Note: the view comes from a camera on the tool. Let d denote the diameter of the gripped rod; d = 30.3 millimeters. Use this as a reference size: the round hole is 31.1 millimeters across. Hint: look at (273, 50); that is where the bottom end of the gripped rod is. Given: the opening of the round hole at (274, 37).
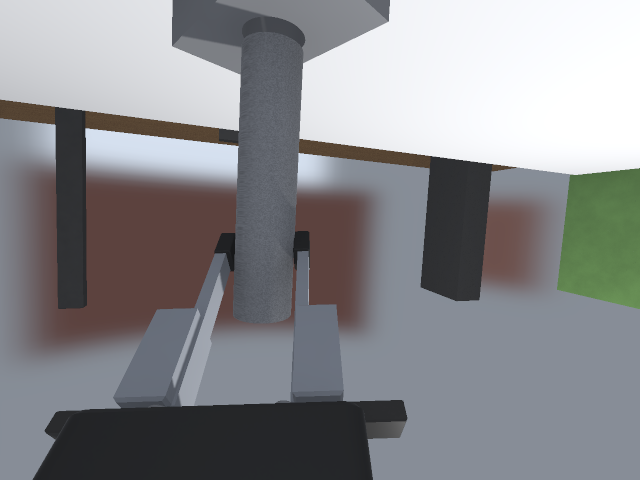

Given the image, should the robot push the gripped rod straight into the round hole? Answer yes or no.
Yes. It's lined up and straight, so guide it straight in.
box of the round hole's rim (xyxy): [242, 16, 305, 54]
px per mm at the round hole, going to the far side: 1.2
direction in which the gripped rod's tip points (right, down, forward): [0.05, -1.00, -0.08]
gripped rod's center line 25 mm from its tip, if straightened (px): (271, 102)
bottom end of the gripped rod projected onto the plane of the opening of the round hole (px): (273, 37)
